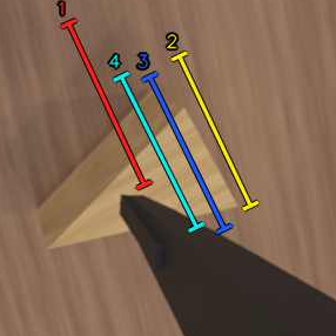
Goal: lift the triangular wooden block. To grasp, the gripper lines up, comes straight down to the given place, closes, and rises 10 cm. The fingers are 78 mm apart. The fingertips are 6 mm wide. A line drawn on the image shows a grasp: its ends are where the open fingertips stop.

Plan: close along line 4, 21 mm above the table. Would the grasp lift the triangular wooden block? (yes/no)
yes
